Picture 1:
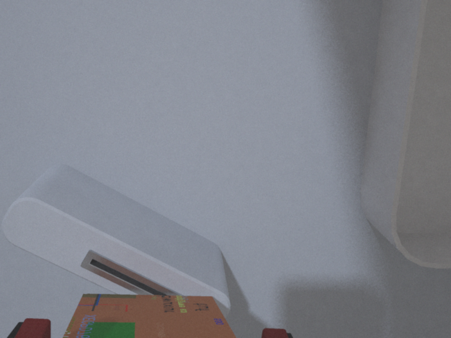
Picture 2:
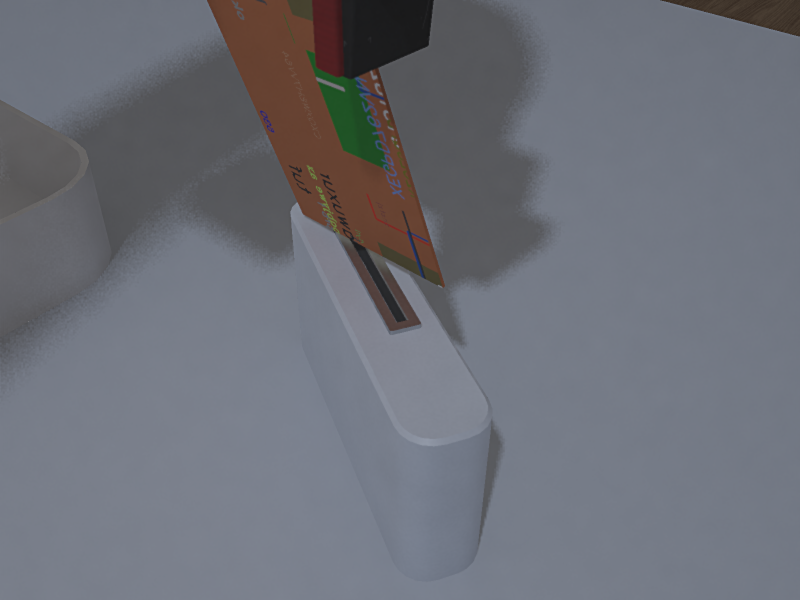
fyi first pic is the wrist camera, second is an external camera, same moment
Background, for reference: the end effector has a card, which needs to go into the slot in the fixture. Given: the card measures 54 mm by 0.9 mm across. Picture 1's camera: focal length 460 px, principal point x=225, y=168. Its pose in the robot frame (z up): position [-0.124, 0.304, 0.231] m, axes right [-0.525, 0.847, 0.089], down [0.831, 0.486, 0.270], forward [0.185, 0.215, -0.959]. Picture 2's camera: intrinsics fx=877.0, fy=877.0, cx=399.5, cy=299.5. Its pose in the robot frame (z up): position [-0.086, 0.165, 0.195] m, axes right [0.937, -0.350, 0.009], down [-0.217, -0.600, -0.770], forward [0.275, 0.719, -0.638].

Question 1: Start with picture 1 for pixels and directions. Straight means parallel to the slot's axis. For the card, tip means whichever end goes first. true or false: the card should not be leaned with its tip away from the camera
true

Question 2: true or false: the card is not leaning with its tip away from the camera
false

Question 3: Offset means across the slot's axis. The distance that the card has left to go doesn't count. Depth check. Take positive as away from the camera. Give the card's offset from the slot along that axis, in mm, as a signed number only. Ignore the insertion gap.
+1.5

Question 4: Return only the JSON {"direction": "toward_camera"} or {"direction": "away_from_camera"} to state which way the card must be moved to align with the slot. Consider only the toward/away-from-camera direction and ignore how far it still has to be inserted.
{"direction": "toward_camera"}

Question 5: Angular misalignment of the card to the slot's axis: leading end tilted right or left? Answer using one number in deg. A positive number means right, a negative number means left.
-3

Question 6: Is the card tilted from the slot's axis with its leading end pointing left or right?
left

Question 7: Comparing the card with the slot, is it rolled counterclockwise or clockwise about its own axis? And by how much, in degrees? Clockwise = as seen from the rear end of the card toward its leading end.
counterclockwise, 26 deg
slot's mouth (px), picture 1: x=149, y=290
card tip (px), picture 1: x=149, y=295
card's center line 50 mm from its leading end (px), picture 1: x=152, y=337
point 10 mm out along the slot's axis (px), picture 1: x=148, y=303
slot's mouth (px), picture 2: x=365, y=256
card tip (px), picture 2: x=369, y=248
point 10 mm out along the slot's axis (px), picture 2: x=364, y=226
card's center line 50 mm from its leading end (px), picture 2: x=311, y=97
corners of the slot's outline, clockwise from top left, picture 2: x=330, y=203, x=339, y=201, x=406, y=319, x=397, y=321
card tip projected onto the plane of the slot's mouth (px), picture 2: x=369, y=254
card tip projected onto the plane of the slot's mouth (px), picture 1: x=149, y=293

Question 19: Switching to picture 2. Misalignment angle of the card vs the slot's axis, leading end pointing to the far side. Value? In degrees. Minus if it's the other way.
9

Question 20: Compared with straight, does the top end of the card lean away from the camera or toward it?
toward
